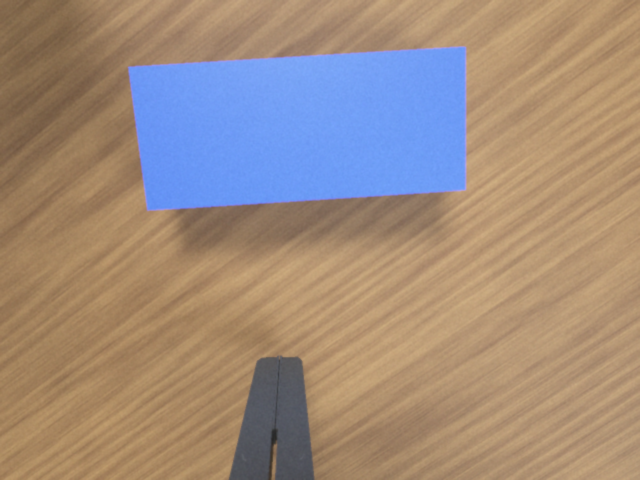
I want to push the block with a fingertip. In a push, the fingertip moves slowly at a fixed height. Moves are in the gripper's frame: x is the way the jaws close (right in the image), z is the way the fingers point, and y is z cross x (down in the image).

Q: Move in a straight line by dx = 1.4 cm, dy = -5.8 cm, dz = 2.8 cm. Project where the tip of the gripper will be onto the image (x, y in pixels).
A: [327, 135]

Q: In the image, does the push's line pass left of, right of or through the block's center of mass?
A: Right of it

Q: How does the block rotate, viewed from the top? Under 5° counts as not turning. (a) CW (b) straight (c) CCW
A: c

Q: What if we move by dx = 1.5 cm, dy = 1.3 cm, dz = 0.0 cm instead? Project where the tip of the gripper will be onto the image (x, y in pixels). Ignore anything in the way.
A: [331, 388]
